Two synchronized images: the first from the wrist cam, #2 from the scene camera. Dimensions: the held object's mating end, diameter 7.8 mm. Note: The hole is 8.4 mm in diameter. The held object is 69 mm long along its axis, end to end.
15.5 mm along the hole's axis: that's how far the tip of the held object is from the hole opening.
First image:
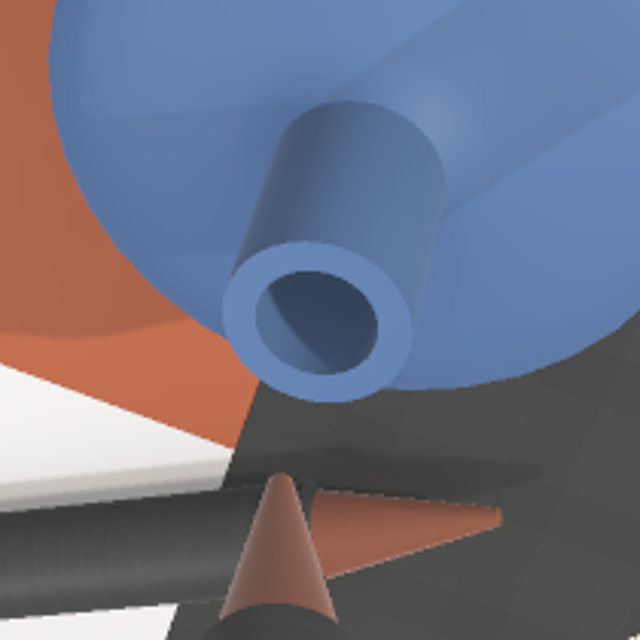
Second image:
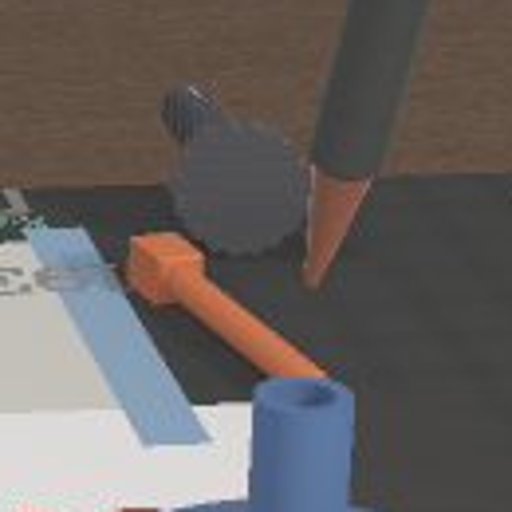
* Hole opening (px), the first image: (316,323)
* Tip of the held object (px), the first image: (280,484)
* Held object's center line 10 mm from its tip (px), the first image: (278,588)
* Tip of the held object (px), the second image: (311,284)
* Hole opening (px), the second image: (304,394)
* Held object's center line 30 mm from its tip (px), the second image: (369,72)
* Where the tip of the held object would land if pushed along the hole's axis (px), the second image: (303,396)
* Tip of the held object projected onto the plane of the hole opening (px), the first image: (323,329)

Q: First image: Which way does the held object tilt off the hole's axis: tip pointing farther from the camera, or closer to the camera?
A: Farther

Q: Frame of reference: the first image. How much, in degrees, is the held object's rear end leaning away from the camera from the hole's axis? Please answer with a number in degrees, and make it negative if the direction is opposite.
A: -8

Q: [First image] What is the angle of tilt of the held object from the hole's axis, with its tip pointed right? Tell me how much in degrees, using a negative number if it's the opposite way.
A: -9

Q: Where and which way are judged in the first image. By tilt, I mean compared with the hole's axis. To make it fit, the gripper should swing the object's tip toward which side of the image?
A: Right

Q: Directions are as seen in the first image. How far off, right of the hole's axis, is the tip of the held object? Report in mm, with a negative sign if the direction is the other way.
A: 1

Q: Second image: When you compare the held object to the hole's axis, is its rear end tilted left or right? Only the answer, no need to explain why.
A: Right

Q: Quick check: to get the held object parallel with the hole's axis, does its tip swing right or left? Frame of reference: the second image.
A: Right

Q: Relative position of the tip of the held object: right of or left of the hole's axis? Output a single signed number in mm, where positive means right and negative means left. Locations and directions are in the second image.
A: 0
